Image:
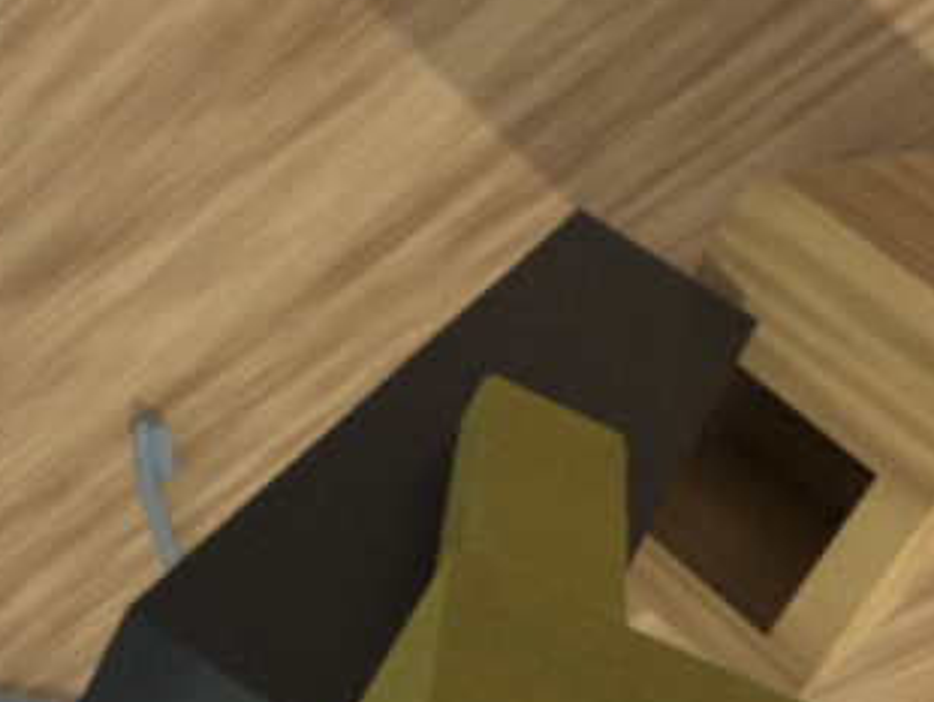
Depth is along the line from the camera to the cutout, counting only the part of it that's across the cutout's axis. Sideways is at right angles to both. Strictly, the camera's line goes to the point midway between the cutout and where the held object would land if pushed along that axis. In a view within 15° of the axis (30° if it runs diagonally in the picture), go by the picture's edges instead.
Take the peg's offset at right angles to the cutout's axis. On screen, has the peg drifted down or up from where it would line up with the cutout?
Up
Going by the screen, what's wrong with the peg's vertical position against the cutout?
It's high
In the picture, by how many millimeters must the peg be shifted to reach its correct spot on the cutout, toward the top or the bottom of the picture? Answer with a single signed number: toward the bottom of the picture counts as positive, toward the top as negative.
+19 mm
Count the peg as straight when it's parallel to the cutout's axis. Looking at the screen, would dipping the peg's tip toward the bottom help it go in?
Yes
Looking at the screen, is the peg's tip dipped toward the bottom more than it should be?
No
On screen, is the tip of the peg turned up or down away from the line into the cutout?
up
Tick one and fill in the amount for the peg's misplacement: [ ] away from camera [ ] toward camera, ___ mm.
Away from camera, 4 mm
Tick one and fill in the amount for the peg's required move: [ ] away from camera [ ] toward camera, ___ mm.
Toward camera, 4 mm
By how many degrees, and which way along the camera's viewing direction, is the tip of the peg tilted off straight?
8° away from the camera
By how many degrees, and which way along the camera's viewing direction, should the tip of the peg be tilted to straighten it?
8° toward the camera
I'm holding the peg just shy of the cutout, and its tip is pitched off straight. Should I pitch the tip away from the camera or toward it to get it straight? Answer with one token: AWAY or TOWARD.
TOWARD
